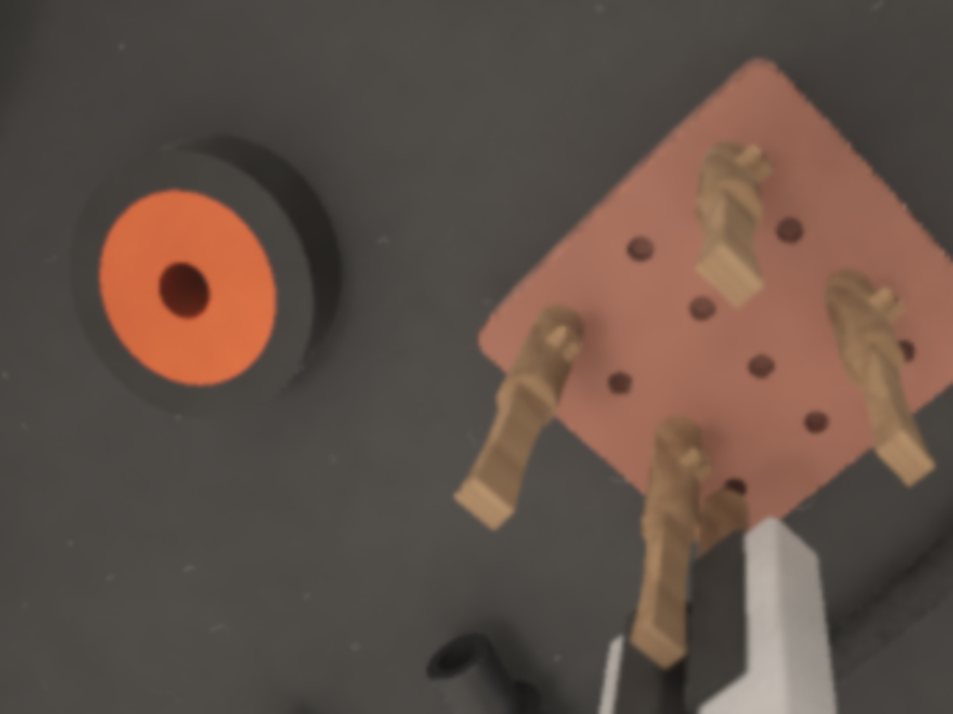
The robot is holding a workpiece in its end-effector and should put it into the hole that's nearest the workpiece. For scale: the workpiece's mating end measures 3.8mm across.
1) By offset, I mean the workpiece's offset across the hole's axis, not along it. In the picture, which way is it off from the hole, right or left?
left

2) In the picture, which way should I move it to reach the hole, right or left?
right

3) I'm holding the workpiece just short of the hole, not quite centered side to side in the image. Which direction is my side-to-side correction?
Rightward.
